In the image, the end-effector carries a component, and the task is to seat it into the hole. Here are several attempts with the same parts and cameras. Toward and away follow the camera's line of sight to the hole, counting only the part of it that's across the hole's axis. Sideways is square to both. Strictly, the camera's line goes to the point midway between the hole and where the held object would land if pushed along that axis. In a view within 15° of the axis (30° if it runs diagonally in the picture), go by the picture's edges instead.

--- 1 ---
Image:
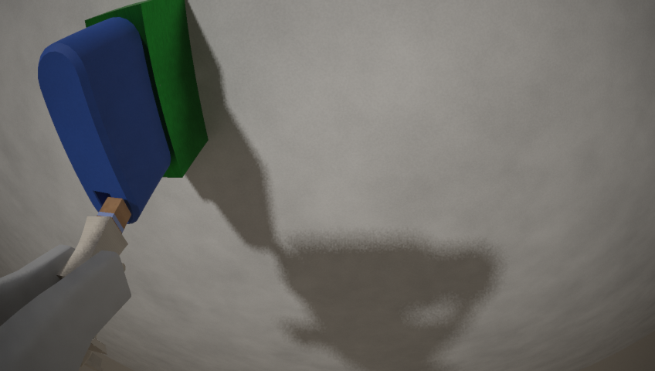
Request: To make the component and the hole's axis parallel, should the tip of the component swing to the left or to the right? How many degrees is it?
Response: right, 2°
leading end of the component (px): (120, 206)
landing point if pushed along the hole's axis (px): (121, 204)

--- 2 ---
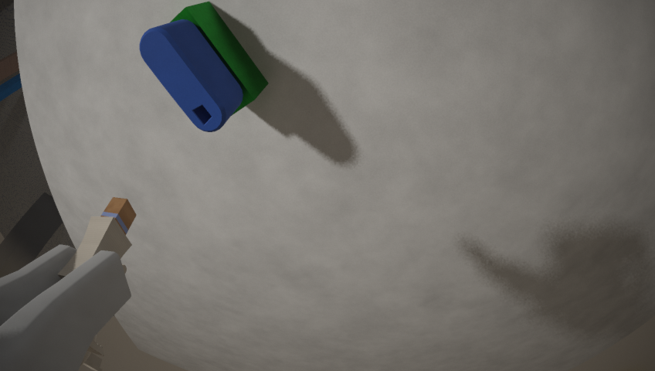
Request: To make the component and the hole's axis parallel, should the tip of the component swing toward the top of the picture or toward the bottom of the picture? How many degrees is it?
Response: down, 5°
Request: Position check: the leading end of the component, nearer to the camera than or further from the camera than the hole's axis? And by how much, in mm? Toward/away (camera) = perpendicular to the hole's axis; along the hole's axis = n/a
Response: nearer, 3 mm
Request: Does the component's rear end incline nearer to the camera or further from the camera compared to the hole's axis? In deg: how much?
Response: 0°
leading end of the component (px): (125, 206)
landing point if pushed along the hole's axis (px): (207, 112)

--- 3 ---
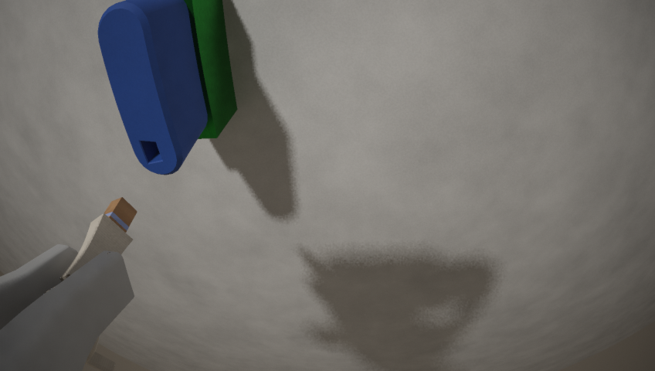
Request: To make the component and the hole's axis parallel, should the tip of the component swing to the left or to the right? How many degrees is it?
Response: 0°
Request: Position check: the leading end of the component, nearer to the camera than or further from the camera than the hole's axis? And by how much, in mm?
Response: further, 4 mm
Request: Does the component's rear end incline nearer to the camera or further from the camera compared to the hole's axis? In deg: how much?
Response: 0°
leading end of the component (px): (125, 206)
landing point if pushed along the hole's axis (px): (153, 163)

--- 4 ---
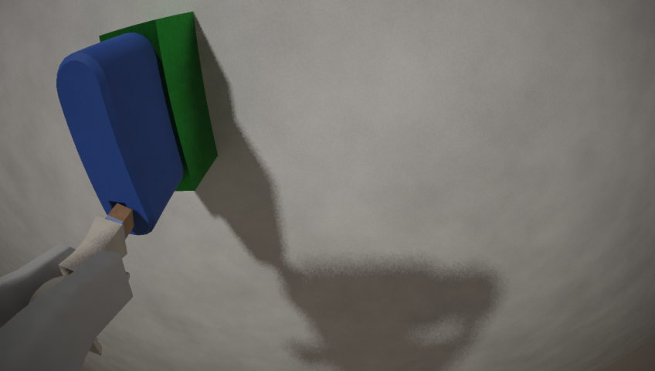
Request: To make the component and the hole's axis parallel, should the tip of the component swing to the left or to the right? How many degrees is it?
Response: left, 3°
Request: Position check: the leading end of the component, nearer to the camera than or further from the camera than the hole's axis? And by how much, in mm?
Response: nearer, 2 mm
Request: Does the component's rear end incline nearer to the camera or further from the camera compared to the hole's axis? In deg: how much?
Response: nearer, 5°
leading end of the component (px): (126, 215)
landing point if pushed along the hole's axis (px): (127, 212)

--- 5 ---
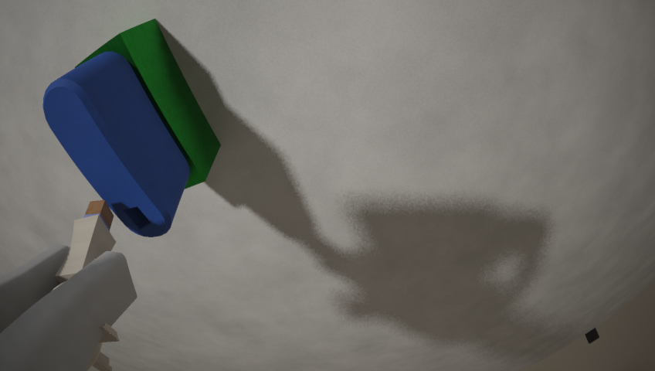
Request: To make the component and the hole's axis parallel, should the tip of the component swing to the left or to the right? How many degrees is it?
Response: right, 8°
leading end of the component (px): (102, 209)
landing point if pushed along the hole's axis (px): (107, 201)

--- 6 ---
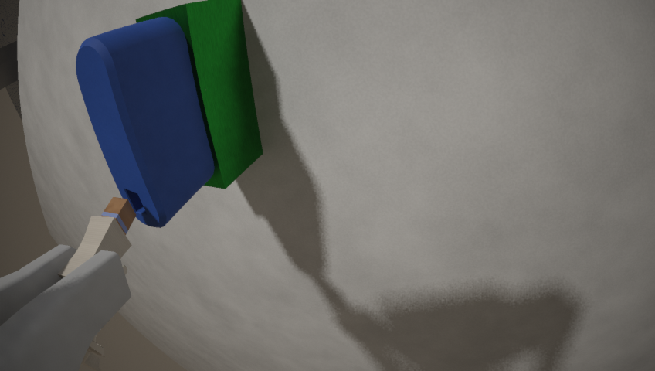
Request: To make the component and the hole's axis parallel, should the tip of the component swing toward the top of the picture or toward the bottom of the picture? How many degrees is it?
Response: down, 13°
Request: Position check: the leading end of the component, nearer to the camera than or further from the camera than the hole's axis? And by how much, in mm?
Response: nearer, 1 mm
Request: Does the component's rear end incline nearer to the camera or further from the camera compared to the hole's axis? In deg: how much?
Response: nearer, 12°
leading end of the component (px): (125, 206)
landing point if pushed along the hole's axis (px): (133, 198)

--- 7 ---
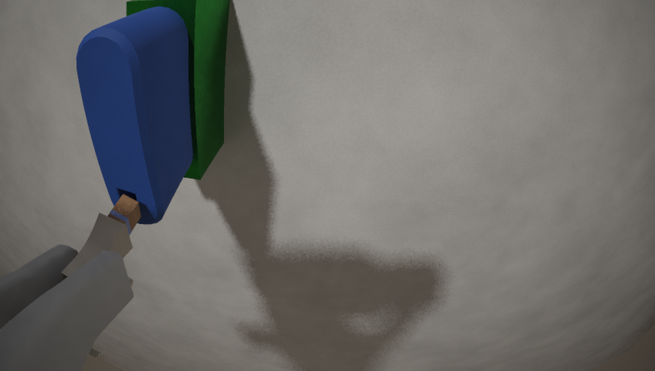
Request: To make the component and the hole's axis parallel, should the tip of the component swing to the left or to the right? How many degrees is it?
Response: left, 3°
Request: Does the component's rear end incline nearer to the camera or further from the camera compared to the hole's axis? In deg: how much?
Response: further, 5°
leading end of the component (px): (132, 206)
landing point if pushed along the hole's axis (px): (134, 203)

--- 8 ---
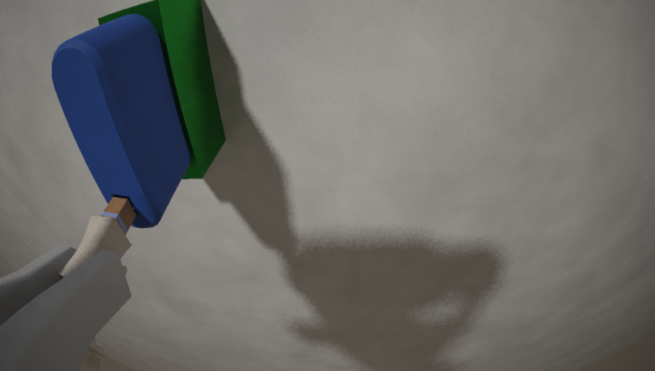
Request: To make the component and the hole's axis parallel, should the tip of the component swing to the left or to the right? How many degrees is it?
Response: 0°
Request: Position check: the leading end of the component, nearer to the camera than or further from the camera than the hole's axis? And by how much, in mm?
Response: 0 mm
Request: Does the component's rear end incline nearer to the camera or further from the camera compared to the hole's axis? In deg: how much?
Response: 0°
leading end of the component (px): (125, 206)
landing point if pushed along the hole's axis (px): (125, 206)
